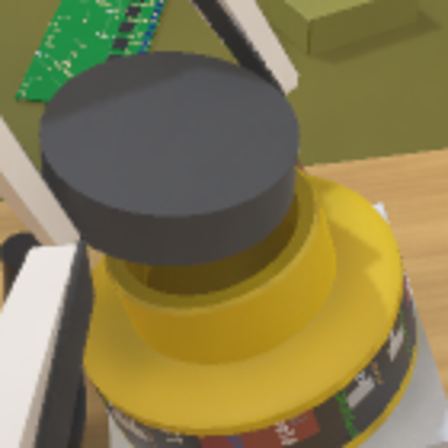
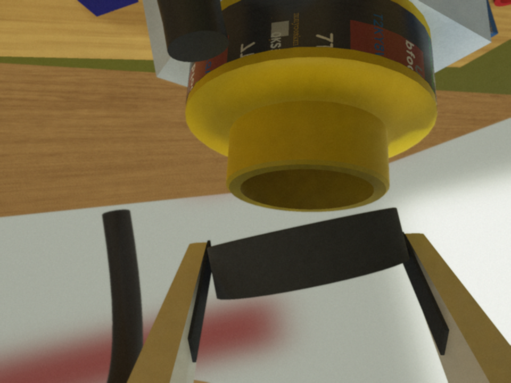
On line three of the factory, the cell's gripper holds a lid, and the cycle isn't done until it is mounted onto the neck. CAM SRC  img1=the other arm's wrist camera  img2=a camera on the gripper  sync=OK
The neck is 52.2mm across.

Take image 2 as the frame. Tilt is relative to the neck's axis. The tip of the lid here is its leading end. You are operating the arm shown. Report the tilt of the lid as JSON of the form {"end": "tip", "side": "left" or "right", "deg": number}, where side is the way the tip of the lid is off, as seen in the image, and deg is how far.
{"end": "tip", "side": "left", "deg": 14}
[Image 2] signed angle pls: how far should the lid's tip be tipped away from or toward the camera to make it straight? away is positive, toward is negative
+12°
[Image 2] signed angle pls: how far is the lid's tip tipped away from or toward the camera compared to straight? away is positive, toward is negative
-12°
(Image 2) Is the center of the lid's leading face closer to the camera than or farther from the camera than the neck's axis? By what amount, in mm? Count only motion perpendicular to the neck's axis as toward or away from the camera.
7 mm closer
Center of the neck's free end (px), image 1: [208, 225]
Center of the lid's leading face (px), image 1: [168, 177]
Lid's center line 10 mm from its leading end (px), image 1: [169, 143]
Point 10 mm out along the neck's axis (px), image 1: [196, 194]
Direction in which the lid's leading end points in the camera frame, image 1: [-0.05, 0.79, 0.61]
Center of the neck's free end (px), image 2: [306, 192]
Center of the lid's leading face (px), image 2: [300, 228]
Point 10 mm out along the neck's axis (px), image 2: [305, 222]
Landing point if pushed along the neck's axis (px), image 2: [300, 185]
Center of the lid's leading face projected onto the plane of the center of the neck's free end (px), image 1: [185, 218]
